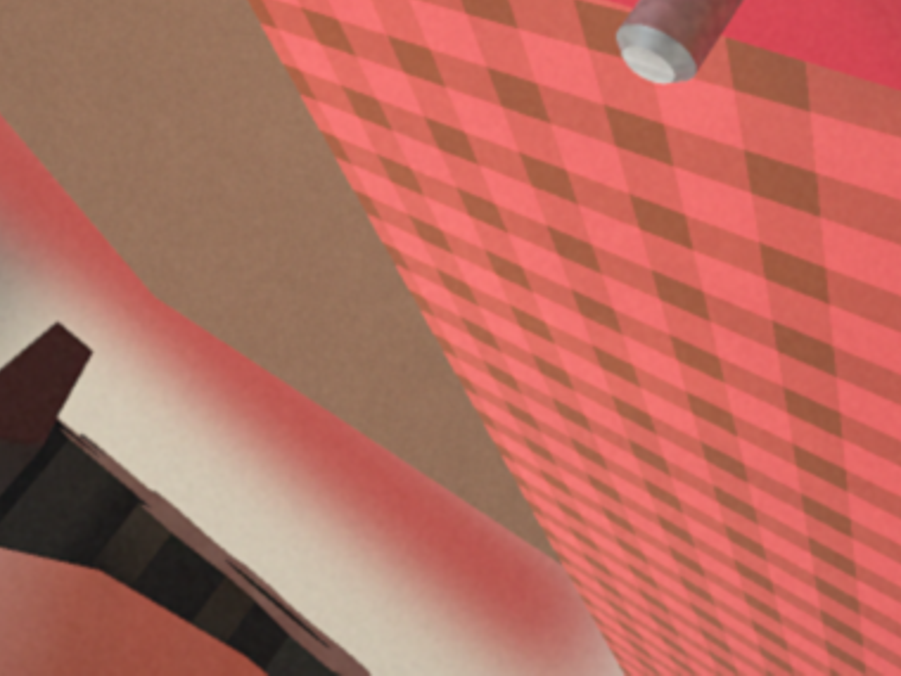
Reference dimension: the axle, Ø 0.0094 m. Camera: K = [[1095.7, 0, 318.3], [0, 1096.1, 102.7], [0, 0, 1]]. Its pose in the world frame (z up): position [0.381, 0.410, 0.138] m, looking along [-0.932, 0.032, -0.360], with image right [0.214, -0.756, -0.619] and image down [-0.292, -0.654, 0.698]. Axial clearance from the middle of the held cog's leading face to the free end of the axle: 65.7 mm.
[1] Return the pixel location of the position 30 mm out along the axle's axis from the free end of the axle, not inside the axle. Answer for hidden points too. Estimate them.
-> (498, 290)
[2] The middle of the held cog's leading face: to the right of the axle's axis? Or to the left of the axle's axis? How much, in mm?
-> 0.9 mm left
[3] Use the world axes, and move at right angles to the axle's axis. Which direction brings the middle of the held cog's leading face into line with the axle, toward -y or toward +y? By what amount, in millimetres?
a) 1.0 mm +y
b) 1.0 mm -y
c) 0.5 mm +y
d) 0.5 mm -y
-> b
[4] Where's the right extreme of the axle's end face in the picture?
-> (673, 80)
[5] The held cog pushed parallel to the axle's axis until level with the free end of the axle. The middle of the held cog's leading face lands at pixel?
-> (641, 59)
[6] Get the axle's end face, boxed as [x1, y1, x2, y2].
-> [622, 46, 674, 83]
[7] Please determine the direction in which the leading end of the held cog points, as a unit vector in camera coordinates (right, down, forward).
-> [0.61, -0.73, 0.32]
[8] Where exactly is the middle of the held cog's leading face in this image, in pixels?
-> (277, 603)
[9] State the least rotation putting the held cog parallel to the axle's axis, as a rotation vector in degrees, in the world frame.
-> [2, -2, 0]
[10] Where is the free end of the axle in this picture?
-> (648, 65)
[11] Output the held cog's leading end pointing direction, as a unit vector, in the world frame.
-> [0.05, 0.03, -1.00]
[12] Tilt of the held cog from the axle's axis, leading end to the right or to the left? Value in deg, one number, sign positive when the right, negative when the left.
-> 2
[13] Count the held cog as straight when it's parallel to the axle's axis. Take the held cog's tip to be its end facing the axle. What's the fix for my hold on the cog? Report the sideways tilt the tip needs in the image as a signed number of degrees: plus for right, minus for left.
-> -2°
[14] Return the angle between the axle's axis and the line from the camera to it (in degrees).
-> 62
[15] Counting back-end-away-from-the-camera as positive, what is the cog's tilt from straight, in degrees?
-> -2 degrees
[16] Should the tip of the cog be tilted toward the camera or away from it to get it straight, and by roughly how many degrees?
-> Toward the camera, 2°
